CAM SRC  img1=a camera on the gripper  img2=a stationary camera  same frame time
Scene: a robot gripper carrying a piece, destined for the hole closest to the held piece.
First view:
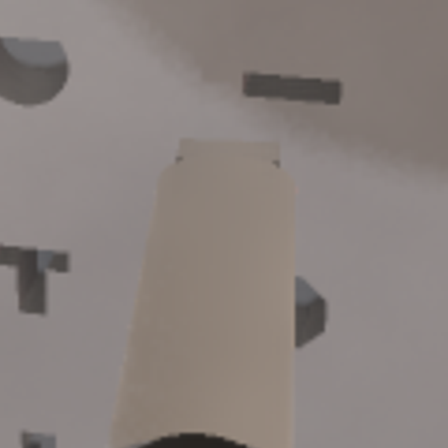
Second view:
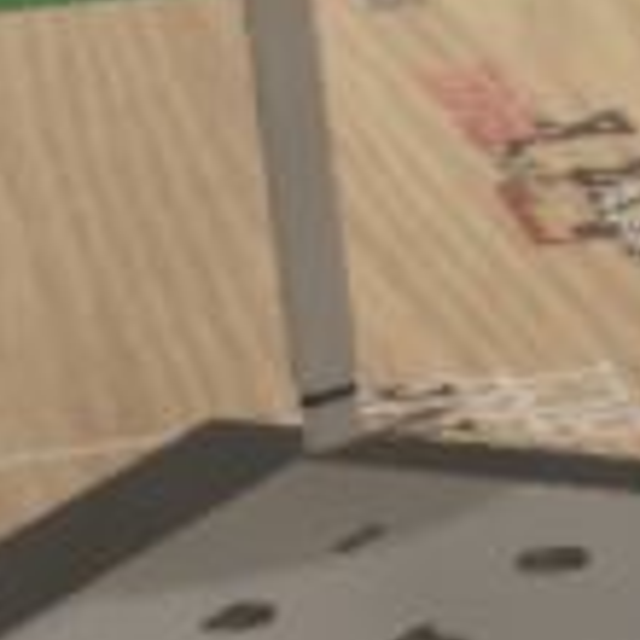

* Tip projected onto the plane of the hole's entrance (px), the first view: (253, 88)
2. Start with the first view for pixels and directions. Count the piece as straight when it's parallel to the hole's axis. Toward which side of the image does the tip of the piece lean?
Left
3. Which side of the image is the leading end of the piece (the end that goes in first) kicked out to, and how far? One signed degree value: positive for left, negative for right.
5.6°
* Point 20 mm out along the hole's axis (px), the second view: (337, 318)
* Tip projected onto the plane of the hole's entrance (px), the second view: (345, 549)
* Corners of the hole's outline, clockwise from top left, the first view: (243, 72), (341, 81), (340, 105), (242, 95)
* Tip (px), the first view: (230, 150)
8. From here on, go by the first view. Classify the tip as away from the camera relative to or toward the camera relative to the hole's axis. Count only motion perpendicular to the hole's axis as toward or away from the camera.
Away
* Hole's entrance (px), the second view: (359, 538)
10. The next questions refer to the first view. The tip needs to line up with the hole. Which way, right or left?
Right
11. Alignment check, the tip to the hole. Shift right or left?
Right
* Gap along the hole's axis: 0.010 m
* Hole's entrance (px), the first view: (291, 88)
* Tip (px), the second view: (334, 443)
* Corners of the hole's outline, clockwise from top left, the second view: (328, 551), (371, 524), (389, 526), (347, 553)
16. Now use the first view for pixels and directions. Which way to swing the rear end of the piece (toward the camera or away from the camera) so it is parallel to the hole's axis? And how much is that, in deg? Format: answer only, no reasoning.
Away, 8.8°
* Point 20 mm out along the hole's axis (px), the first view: (245, 229)
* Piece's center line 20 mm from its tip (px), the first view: (216, 279)
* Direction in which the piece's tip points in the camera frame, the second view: [0.12, 0.96, 0.25]
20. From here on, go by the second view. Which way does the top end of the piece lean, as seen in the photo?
Left
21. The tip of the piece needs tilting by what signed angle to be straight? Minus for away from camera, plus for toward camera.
-10.3°
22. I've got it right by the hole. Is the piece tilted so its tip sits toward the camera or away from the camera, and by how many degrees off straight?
Tip toward the camera, 10.3°
